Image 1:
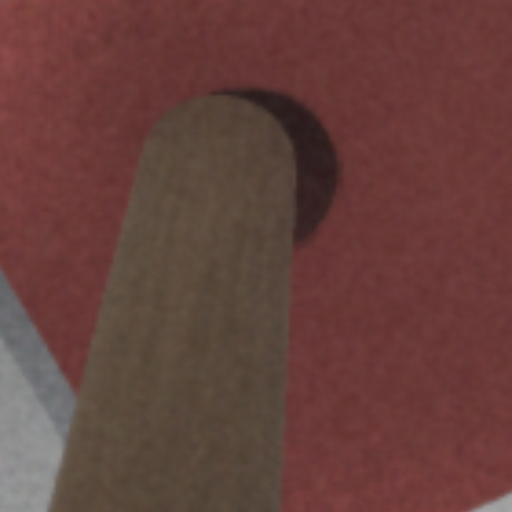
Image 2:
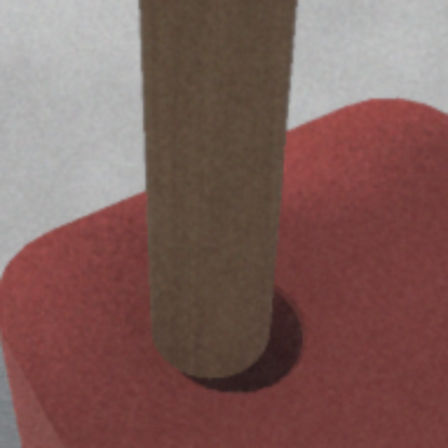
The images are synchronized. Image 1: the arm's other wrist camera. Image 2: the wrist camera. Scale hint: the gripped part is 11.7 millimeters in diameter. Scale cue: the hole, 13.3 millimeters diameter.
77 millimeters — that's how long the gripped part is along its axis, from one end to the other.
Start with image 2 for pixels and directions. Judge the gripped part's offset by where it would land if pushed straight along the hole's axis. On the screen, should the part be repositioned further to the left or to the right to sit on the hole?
It should be repositioned further to the right.

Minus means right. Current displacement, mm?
2.4 mm

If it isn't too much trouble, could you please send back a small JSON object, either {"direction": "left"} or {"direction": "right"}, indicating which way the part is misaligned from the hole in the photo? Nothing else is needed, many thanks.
{"direction": "left"}
